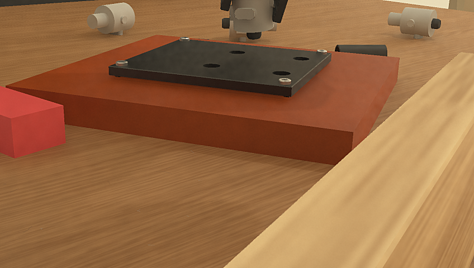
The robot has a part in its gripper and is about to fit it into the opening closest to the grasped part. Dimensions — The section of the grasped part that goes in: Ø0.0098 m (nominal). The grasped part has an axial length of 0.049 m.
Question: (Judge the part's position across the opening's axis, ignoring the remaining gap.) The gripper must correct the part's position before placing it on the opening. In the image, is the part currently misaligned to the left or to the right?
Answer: To the right
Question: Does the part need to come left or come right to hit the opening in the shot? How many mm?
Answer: Left, 10.8 mm
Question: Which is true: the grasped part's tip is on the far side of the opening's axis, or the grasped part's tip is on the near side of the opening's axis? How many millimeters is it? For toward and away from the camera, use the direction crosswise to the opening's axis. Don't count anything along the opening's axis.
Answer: Hard to tell from this view: probably between 5.0 mm to the near side and 9.0 mm to the far side. I'd look again from closer, or from another side.
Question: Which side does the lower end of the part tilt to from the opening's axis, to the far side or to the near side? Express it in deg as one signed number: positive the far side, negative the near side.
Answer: +5
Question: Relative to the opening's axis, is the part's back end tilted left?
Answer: yes
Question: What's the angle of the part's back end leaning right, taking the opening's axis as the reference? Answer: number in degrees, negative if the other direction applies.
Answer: -5
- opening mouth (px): (237, 52)
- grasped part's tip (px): (254, 37)
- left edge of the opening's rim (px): (229, 52)
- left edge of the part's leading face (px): (248, 38)
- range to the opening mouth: 41.3 cm
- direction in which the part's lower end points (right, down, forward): [0.06, 0.91, 0.40]
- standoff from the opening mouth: 9.6 mm
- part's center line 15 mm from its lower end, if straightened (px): (255, 14)
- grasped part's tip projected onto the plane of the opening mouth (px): (253, 52)
